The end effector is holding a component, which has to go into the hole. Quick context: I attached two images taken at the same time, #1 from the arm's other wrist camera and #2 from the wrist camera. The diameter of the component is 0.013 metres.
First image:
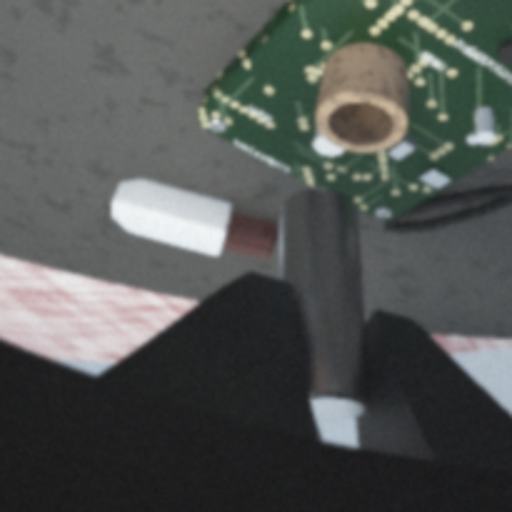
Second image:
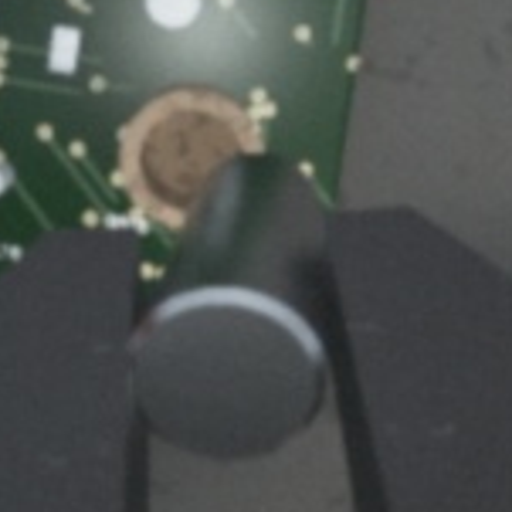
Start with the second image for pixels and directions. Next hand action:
Tilt the component's tail end 7° right and 6° up in the image, pivoting on its tip. Move the component 6.9 mm left and 1.6 mm up in the image. Then slide it straight in.
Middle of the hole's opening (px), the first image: [360, 124]
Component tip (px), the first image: [318, 208]
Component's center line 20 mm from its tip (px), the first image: [321, 313]
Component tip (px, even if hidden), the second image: [257, 211]
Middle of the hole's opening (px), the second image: [191, 161]
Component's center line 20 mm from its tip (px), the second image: [242, 288]
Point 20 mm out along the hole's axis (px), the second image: [189, 190]
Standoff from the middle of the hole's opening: 23.4 mm
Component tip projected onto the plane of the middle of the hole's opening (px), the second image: [246, 173]
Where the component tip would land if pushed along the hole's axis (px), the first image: [334, 106]
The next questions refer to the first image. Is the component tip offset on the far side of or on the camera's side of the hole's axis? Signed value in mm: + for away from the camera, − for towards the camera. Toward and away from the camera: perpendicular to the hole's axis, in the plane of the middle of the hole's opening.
-4.3
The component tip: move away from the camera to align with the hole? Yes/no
Yes
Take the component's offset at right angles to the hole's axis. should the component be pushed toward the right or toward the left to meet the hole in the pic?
toward the right
